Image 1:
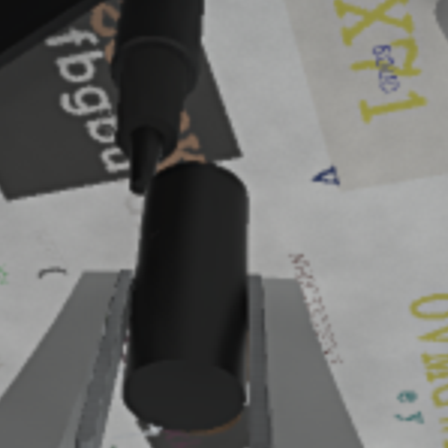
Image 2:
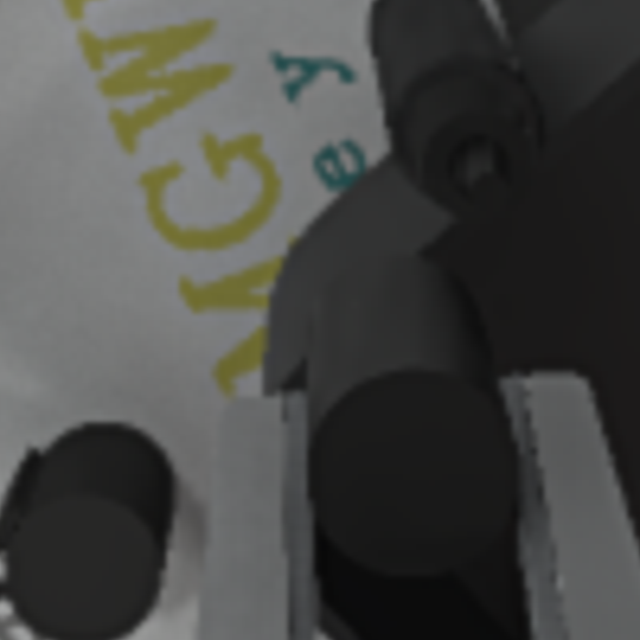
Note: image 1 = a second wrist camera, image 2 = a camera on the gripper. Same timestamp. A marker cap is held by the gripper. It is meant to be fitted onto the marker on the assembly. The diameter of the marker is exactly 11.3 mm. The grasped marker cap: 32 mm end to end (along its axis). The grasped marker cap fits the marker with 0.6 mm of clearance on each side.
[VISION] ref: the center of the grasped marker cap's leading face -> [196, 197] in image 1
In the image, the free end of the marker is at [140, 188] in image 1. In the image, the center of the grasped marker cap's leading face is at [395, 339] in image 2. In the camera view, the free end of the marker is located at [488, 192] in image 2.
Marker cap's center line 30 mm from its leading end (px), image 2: [412, 462]

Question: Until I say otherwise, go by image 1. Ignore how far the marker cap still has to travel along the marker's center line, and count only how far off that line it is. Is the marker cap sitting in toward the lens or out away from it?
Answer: in

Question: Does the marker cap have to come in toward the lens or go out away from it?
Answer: out
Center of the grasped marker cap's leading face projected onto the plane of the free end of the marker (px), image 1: [200, 144]

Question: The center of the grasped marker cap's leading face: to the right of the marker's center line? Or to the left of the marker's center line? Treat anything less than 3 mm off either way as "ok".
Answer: Right

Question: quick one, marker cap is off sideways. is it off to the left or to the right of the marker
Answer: to the right
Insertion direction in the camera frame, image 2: [-0.04, -0.13, 0.99]
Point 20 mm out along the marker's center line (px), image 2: [509, 247]
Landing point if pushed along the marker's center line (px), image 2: [391, 304]
